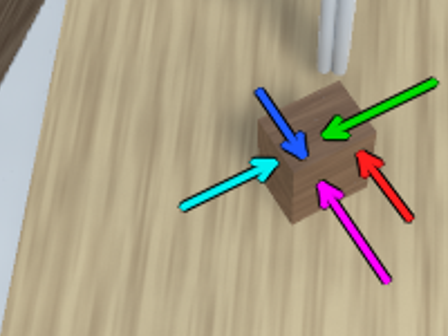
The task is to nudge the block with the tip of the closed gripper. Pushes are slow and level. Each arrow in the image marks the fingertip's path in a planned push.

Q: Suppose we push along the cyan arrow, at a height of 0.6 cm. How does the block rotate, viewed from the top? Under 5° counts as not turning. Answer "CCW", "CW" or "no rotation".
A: CW
